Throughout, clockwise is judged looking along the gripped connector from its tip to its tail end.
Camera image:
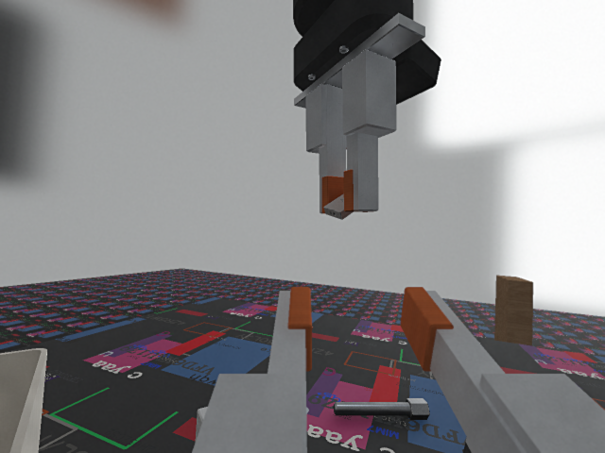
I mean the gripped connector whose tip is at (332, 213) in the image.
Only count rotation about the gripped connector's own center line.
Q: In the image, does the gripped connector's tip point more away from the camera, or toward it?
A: Toward
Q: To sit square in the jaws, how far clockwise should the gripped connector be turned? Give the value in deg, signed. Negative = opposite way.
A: -18
